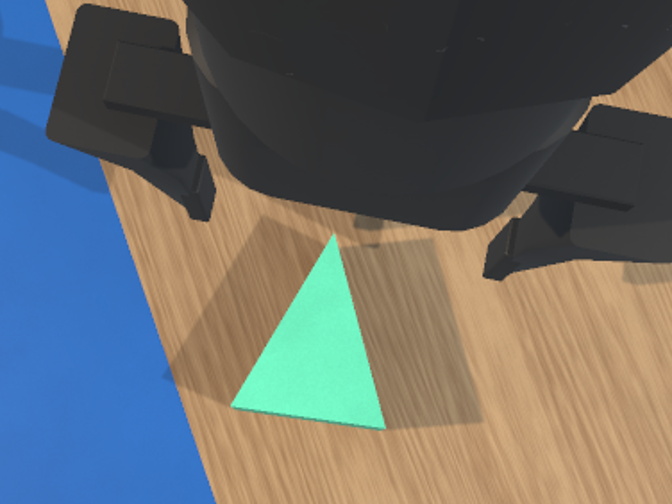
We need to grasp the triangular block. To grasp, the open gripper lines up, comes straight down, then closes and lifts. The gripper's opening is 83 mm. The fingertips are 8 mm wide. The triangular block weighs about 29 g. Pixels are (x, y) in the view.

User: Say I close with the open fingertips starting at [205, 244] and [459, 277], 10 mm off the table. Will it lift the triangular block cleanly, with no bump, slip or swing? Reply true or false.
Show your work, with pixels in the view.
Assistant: Way in: clear.
The fingers overlap it by 13 mm from their tips.
Width at the pads: 8 mm
Once gripped, the pads press on it about 20° from head-on.
Weight: about 29 g
Center of mass: [316, 358], 32 mm horizontally from the middle of where it's gripped
The pads can hold that.
Answer: true
